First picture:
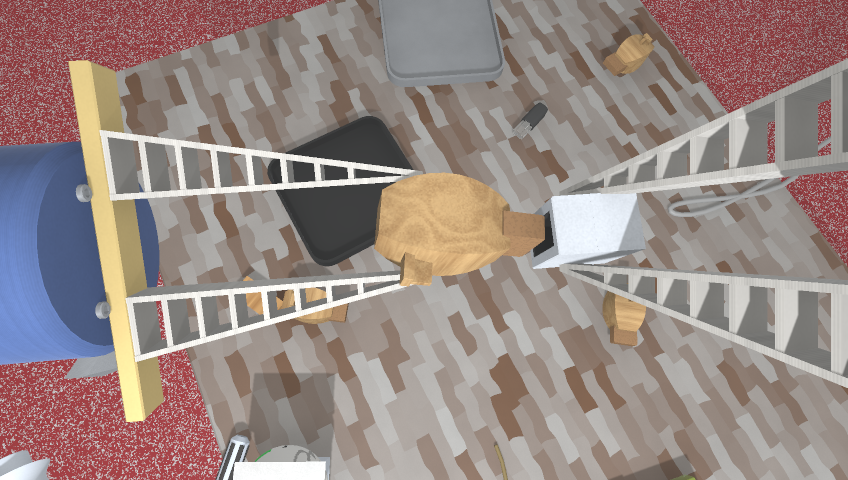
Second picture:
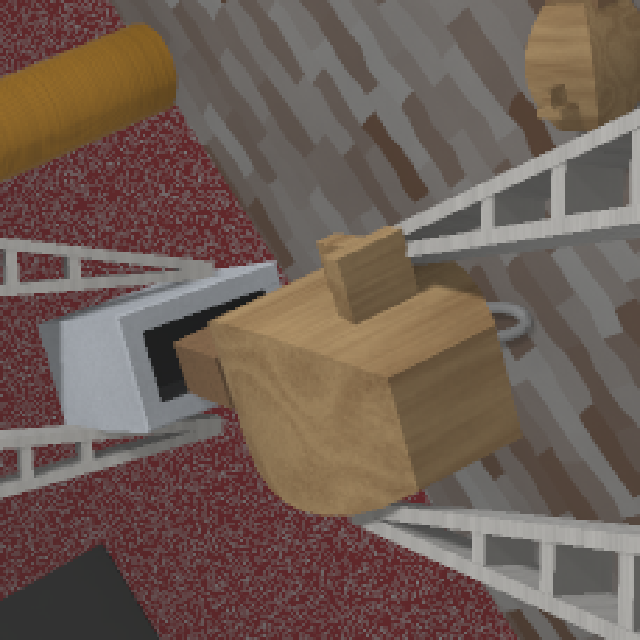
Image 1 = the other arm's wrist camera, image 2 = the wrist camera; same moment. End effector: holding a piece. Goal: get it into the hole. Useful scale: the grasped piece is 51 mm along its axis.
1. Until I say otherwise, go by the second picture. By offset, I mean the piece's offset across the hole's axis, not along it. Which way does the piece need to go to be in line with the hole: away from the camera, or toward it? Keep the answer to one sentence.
It needs to go toward the camera.
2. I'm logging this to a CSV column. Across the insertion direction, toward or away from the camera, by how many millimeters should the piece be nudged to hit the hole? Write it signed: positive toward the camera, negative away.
2
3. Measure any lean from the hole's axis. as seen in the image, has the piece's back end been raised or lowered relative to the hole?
it's been lowered.
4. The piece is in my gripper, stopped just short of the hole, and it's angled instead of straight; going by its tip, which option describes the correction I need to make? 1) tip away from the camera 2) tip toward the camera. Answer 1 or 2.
2
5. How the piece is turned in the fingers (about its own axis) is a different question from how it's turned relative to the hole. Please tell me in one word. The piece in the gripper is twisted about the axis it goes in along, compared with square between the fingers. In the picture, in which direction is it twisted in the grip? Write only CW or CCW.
CCW
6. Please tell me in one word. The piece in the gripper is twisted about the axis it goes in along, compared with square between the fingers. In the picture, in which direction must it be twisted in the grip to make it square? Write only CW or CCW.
CW
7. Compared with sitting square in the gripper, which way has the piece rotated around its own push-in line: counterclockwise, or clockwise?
It has rotated counterclockwise, by 25.8 degrees.
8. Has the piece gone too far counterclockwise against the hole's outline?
Yes
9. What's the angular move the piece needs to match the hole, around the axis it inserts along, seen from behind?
7.3 degrees clockwise
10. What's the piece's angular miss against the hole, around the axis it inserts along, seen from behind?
7.3 degrees counterclockwise
